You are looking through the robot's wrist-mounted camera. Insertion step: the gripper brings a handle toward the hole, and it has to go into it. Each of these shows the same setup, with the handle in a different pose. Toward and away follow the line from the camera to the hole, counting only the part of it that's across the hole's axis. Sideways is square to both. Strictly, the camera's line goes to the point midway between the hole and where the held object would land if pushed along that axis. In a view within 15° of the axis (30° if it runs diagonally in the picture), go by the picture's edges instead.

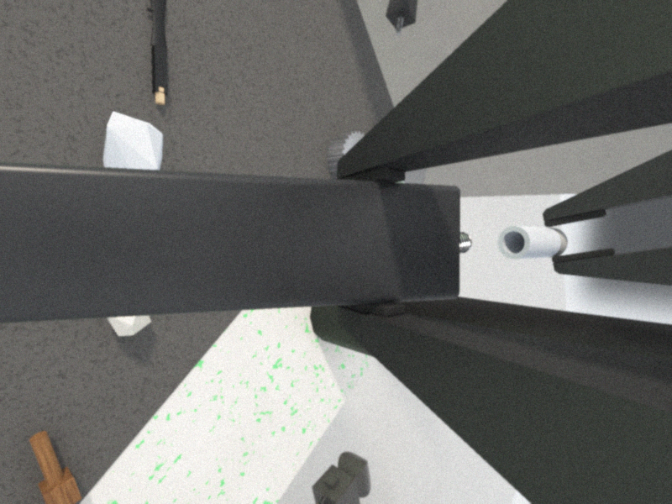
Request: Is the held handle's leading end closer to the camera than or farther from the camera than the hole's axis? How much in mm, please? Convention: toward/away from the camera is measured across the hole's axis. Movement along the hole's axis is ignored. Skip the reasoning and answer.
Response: 1.9 mm farther
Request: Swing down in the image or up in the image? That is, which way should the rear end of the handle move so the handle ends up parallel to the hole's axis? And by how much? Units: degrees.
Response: 0.0°
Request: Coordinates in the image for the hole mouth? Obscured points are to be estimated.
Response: [513, 242]
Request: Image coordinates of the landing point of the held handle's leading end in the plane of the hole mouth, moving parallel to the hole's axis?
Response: [507, 242]
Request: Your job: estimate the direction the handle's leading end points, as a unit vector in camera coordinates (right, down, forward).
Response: [0.82, -0.02, 0.57]
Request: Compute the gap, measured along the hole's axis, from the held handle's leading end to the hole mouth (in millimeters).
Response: 22.1

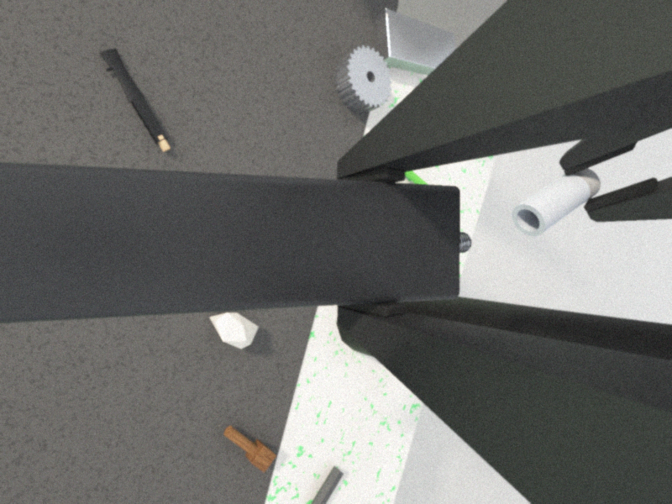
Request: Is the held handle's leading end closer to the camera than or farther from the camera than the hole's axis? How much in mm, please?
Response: 2.7 mm farther
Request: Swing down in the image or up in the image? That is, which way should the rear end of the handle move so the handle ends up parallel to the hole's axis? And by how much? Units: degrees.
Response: 19.1° down
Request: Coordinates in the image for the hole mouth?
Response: [527, 220]
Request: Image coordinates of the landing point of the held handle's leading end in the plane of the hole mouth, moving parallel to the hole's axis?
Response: [510, 210]
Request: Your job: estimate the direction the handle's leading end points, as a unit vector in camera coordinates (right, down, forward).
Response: [0.82, -0.02, 0.57]
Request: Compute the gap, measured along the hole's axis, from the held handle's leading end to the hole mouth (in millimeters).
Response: 19.2

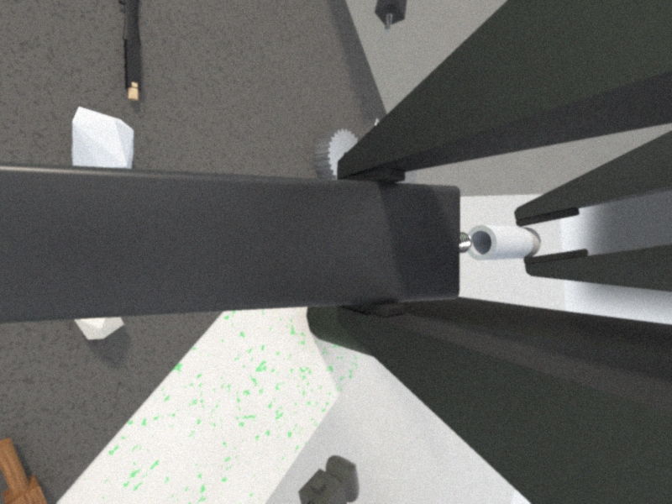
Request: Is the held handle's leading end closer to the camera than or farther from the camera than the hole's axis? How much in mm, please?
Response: 0.2 mm farther
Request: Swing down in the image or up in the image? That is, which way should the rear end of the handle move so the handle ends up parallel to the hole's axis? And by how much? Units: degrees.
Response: 0.0°
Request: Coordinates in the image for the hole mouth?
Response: [480, 242]
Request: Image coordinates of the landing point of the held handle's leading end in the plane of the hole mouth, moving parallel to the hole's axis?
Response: [479, 242]
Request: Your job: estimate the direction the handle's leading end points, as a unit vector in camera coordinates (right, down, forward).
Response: [0.82, -0.02, 0.57]
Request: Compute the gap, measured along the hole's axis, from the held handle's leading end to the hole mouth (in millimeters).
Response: 7.8
